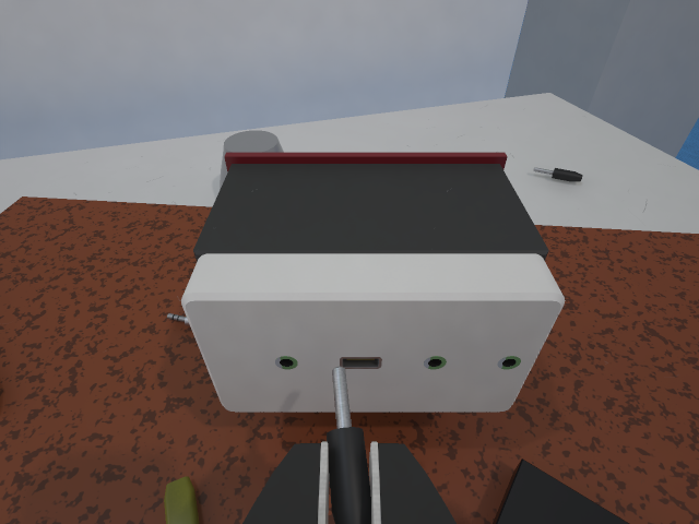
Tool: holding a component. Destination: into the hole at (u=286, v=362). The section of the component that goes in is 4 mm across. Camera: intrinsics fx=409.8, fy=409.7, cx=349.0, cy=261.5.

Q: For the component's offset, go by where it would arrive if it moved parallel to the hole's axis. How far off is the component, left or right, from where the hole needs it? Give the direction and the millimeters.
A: 16.5 mm right

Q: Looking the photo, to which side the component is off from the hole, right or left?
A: Right

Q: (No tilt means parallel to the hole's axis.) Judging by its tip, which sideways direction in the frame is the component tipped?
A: Left

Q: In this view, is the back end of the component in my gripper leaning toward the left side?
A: No

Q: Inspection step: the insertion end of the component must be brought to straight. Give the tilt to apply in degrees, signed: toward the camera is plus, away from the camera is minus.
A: -11°

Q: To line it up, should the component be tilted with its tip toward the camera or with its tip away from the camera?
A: Tilt it 11° with its tip away from the camera.

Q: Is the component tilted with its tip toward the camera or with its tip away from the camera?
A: It's tilted 11° with its tip toward the camera.

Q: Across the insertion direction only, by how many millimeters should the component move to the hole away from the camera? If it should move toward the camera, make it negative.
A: +18.5 mm
